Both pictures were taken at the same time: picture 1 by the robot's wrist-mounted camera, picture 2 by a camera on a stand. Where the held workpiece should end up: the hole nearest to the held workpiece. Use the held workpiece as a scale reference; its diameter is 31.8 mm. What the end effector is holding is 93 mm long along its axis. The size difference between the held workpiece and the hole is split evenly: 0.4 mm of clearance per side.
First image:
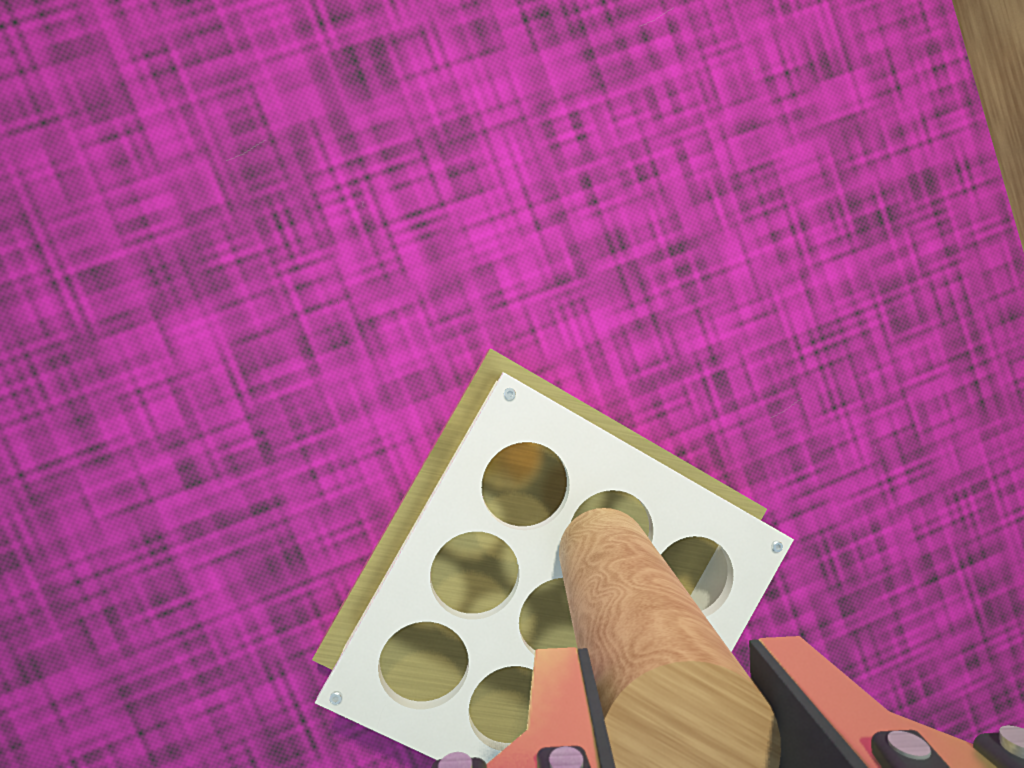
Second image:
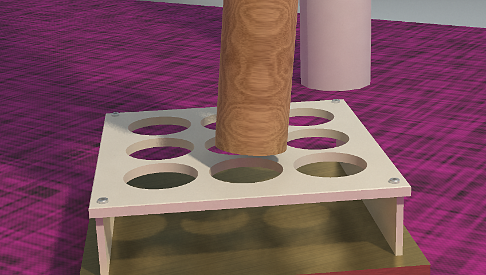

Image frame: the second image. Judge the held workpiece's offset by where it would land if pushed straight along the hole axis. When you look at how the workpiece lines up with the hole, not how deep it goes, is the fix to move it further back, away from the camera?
No
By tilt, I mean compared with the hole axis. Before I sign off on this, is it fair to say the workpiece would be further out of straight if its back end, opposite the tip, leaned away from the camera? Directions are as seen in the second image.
Yes
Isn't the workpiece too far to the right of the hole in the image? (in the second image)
Yes
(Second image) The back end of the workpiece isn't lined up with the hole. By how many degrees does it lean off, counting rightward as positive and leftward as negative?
+5.7°
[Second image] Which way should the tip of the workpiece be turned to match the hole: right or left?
Right
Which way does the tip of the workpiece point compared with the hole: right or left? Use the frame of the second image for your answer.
Left
